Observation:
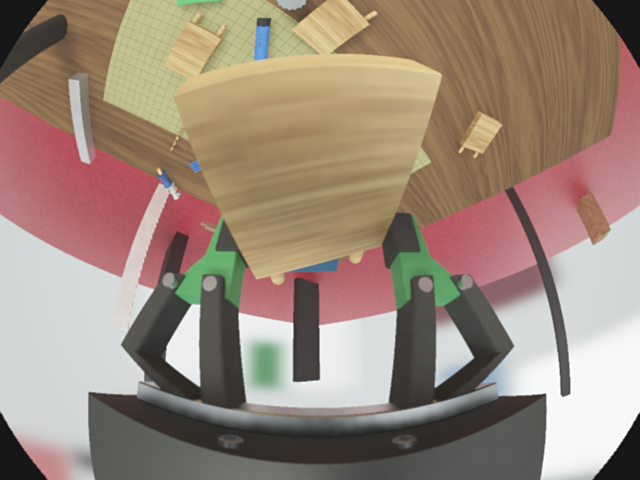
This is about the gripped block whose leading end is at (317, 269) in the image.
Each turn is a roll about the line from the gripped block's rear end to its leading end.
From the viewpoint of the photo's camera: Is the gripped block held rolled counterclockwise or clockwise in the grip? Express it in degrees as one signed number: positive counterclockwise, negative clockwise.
+17

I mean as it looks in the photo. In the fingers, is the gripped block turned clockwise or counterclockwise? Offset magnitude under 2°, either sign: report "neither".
Counterclockwise

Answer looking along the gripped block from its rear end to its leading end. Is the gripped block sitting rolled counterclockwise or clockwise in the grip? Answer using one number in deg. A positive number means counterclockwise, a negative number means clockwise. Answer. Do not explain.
+17
